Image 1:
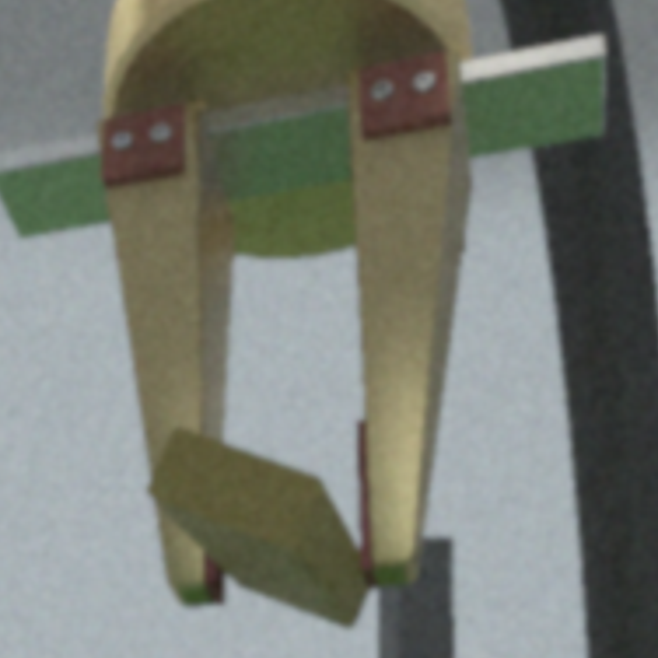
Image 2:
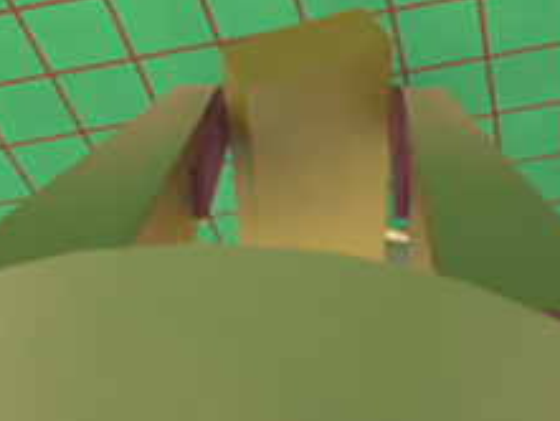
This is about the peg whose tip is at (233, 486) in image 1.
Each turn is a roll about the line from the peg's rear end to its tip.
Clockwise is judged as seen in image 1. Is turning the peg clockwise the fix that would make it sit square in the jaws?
No
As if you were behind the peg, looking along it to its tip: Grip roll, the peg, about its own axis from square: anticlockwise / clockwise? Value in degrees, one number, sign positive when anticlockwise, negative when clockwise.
+27
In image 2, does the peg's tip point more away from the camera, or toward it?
Away
